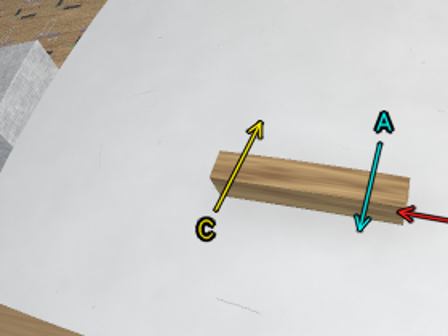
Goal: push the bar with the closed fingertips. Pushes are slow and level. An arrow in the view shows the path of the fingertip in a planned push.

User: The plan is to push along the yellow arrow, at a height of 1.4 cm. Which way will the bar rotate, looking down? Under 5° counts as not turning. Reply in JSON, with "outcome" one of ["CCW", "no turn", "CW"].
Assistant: {"outcome": "CW"}
